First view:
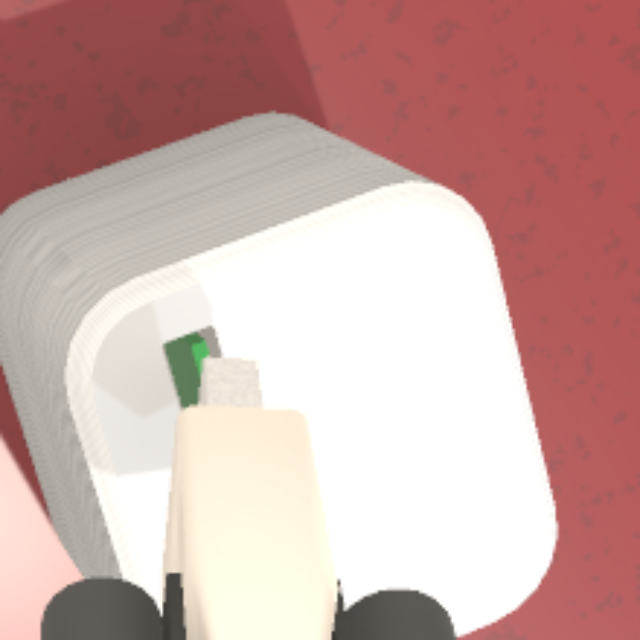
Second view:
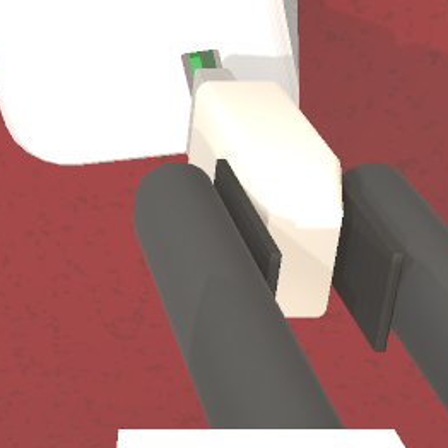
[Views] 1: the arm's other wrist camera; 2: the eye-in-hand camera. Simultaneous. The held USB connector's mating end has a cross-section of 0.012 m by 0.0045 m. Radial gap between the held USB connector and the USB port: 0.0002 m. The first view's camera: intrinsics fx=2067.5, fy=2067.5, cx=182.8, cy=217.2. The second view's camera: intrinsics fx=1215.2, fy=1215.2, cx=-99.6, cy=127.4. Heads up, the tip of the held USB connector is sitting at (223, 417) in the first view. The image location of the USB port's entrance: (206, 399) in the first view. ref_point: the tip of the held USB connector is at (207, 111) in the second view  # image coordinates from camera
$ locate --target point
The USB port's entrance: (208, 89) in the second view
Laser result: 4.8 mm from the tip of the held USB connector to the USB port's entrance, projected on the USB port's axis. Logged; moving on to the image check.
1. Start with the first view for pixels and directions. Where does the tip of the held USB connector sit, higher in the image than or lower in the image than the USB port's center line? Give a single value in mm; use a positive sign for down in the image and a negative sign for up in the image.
0.1
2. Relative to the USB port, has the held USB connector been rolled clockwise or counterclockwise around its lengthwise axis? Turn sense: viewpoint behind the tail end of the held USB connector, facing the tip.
Clockwise
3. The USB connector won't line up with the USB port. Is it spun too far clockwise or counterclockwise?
It's spun 18° too far clockwise.
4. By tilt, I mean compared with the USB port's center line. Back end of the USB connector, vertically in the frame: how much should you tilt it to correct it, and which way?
15°, up
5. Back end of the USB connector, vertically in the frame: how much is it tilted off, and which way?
15°, down
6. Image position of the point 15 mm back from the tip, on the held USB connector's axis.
(235, 524)
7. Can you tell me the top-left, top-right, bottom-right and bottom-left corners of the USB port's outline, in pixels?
(160, 344), (213, 324), (250, 453), (198, 473)
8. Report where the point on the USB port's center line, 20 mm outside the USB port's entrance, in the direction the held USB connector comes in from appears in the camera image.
(286, 476)
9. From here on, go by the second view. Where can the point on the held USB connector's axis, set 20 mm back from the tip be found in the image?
(248, 179)
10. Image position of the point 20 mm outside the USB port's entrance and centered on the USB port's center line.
(201, 187)
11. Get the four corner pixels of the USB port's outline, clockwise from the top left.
(180, 54), (218, 48), (235, 123), (198, 127)
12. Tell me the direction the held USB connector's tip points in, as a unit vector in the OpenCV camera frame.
[-0.01, -0.41, 0.91]
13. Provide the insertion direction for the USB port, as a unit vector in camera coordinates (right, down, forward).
[0.23, -0.62, 0.75]
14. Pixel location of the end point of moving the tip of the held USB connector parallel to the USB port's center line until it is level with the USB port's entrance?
(208, 88)
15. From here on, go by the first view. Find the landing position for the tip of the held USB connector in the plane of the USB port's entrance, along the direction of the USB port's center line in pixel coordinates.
(205, 400)
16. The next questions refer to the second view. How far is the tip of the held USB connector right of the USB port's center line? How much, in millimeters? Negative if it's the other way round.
0.1
